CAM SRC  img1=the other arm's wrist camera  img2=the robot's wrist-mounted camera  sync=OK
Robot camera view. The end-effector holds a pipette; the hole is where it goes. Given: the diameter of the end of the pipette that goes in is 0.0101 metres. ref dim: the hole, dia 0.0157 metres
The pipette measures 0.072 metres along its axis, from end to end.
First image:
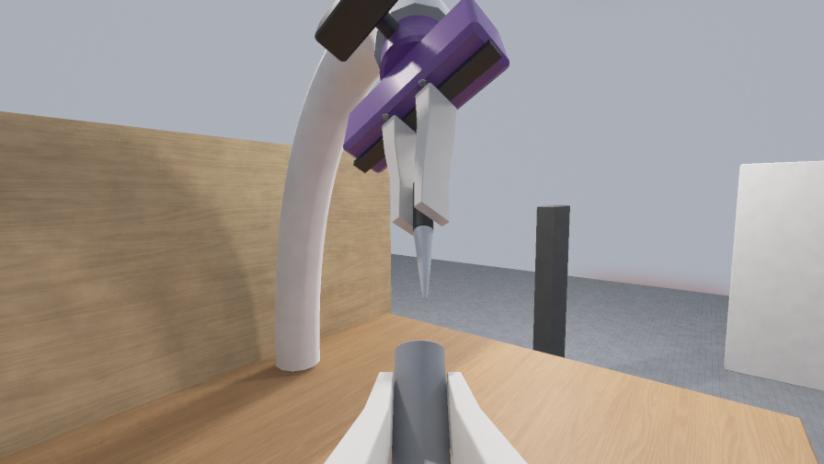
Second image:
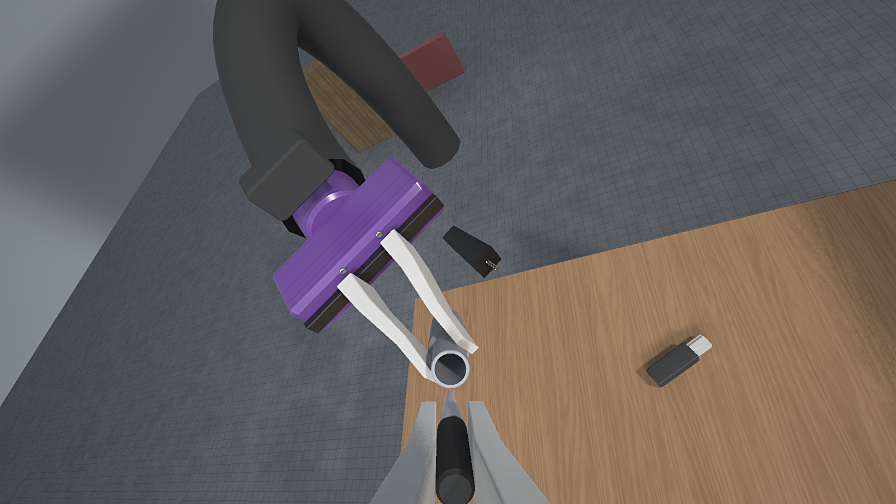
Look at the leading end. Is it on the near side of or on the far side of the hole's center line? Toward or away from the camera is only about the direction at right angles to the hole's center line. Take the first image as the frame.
Far side

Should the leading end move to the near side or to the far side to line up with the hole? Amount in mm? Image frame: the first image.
1.8 mm to the near side
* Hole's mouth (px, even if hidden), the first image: (419, 350)
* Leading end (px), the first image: (425, 297)
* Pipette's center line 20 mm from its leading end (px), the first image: (424, 260)
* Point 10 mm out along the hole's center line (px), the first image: (419, 326)
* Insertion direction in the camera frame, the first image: [0.00, 0.76, -0.65]
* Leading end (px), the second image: (449, 392)
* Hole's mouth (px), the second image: (450, 369)
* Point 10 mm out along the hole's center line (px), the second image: (450, 375)
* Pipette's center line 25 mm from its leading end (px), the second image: (451, 415)
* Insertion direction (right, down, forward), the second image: [-0.01, -0.01, 1.00]
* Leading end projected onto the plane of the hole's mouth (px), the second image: (449, 375)
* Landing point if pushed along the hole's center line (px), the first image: (426, 351)
